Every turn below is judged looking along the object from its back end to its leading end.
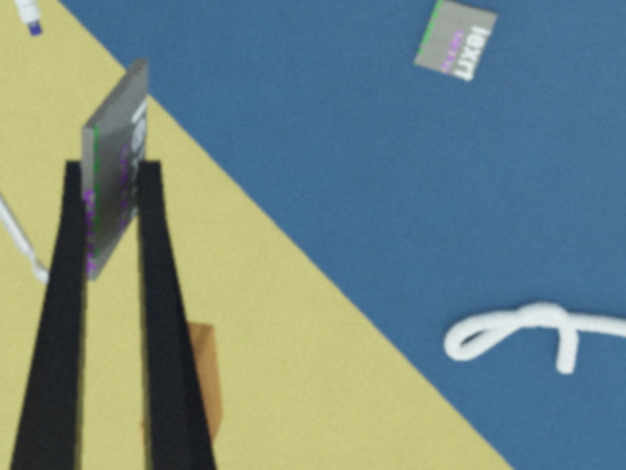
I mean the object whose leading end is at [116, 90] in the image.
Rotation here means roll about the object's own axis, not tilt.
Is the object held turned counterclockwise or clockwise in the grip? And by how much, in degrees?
23 degrees counterclockwise
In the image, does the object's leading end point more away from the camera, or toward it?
Toward
